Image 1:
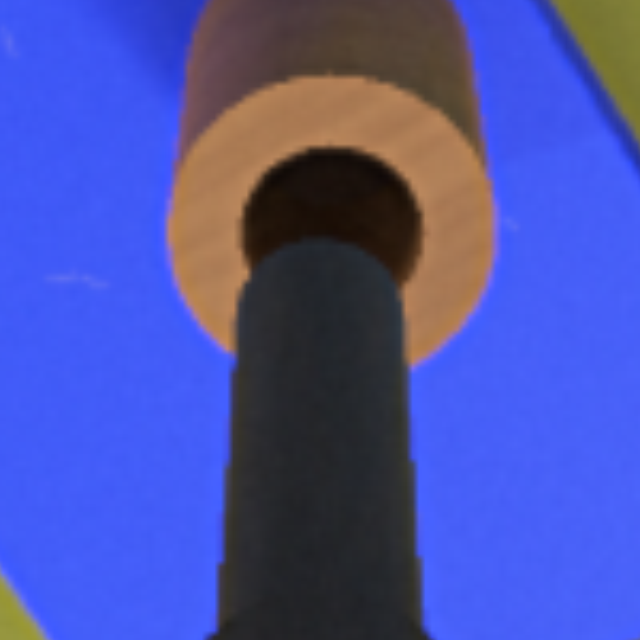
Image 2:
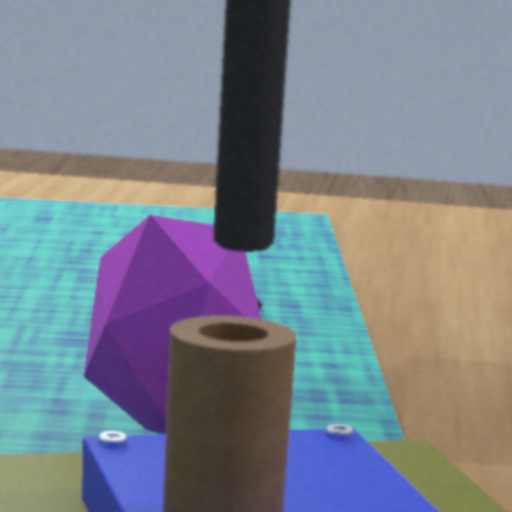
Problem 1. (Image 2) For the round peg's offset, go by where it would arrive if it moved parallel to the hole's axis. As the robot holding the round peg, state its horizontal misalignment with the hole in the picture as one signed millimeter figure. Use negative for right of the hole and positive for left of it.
-0.8 mm
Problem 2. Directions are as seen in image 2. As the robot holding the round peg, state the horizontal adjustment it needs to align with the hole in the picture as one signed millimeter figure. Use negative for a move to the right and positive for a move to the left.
+0.8 mm
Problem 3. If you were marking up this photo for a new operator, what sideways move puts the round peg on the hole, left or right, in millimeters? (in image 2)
Left, 0.8 mm
